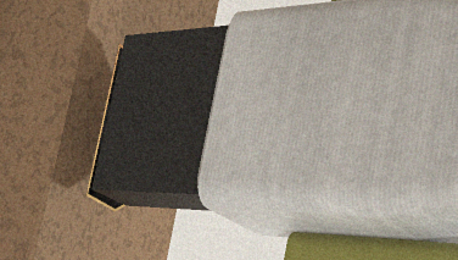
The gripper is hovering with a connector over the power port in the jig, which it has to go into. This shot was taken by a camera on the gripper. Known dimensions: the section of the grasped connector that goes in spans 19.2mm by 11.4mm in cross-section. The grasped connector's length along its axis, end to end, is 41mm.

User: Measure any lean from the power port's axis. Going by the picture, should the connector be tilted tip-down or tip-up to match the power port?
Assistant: tip-up
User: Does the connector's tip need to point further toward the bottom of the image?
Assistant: No
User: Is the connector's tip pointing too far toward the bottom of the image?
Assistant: Yes
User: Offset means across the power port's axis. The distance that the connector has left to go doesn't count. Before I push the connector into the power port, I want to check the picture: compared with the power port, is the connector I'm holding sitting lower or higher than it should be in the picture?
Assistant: higher
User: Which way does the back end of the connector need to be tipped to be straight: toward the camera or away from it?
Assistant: The back end needs to be tipped away from the camera.
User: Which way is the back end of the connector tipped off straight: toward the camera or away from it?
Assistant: The back end is tipped toward the camera.
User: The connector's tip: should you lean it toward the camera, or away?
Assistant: toward
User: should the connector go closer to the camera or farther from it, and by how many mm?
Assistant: farther from the camera, 7.5 mm
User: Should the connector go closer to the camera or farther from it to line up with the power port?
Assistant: Farther
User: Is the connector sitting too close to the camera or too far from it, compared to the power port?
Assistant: Too close
